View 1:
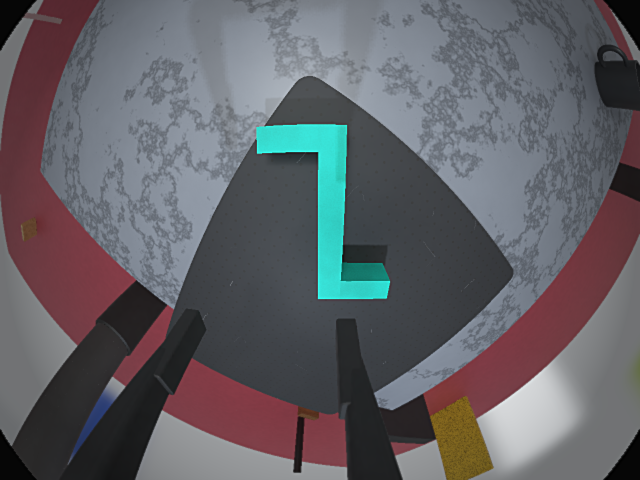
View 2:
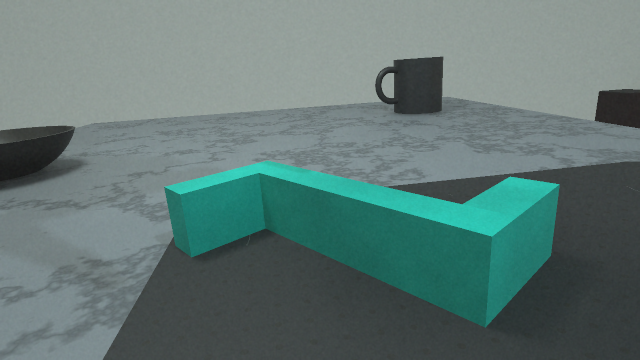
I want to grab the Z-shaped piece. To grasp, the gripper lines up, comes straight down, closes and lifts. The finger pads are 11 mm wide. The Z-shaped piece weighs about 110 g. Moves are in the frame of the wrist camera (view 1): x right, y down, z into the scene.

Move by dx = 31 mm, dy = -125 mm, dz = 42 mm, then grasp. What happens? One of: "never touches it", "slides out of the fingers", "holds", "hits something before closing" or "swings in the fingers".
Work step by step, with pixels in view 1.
Open fingertips: (280, 117) and (374, 117)
Their height above the table: 21 mm
Way in: a finger hits the Z-shaped piece at (267, 126).
Answer: hits something before closing

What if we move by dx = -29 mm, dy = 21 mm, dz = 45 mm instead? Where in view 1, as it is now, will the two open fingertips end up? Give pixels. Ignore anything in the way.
(200, 323) and (286, 332)

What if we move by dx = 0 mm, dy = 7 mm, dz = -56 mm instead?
(133, 392) and (348, 432)
